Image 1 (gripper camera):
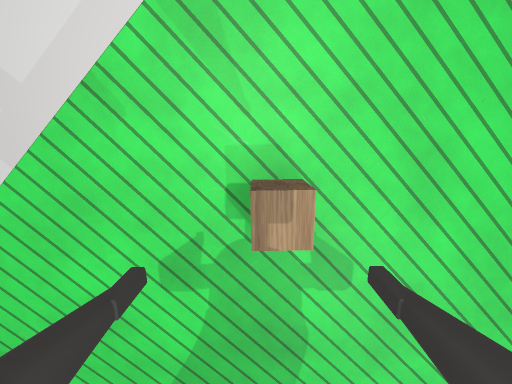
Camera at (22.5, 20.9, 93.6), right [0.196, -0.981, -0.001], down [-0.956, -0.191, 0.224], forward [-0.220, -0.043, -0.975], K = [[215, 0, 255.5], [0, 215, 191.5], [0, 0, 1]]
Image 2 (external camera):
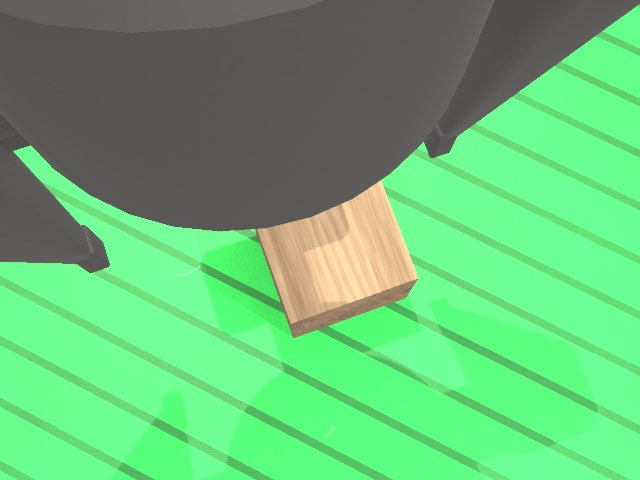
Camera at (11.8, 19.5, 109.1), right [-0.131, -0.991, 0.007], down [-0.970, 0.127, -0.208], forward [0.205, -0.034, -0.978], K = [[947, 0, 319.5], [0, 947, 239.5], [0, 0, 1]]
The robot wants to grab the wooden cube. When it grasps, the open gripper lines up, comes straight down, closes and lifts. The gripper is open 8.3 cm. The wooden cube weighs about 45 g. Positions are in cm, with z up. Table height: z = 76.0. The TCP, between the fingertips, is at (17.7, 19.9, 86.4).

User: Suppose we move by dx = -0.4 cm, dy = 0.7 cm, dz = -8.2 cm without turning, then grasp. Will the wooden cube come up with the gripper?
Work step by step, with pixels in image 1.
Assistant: Open fingertips: (191, 212) and (301, 211)
Their height above the table: 2.1 cm
Way in: a finger hits the wooden cube at (309, 216).
Answer: No

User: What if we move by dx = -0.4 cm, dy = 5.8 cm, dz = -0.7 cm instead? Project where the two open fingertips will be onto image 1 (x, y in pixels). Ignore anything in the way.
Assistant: (9, 248) and (217, 247)

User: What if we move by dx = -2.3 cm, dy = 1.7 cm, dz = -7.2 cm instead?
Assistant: (170, 239) and (285, 239)

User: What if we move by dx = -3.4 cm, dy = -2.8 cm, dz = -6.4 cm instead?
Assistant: (227, 270) and (345, 269)

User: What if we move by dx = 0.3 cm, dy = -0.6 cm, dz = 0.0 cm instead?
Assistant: (164, 270) and (386, 269)

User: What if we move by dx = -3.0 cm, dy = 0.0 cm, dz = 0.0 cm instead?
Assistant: (140, 339) and (344, 339)

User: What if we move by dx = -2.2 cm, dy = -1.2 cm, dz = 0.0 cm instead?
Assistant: (172, 326) and (379, 325)
